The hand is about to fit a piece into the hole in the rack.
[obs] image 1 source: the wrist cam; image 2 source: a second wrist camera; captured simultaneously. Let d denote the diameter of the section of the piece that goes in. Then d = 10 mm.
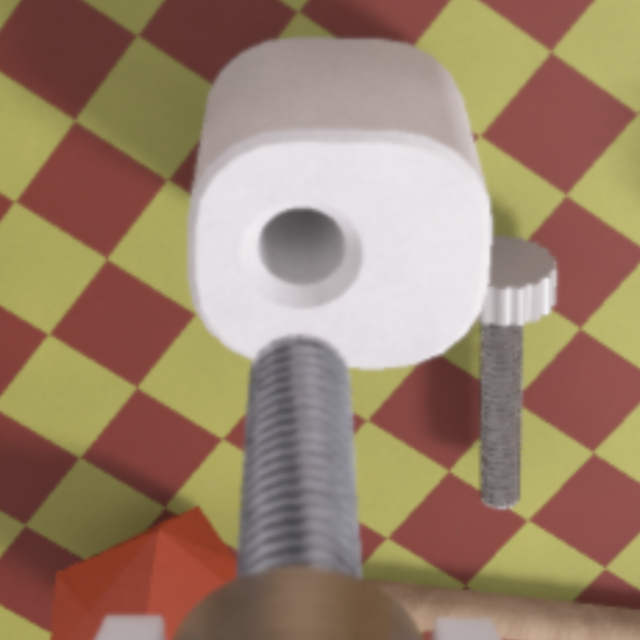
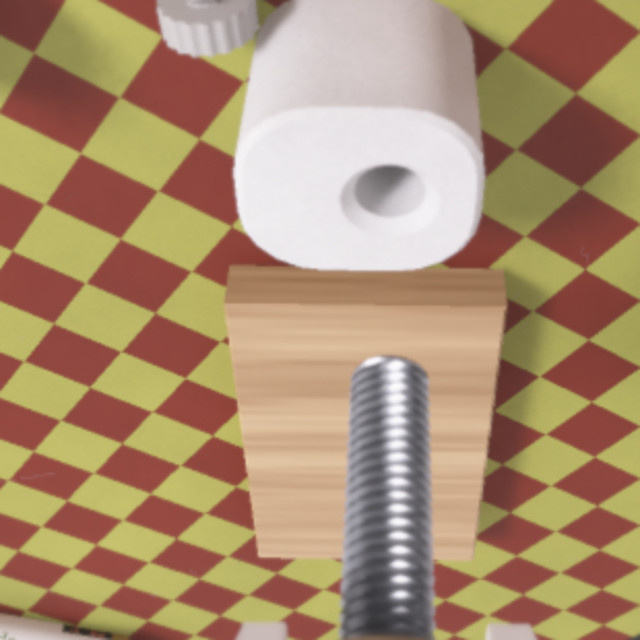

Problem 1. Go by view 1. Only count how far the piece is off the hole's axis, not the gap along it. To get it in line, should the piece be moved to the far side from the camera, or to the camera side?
To the far side from the camera, 3.2 mm.
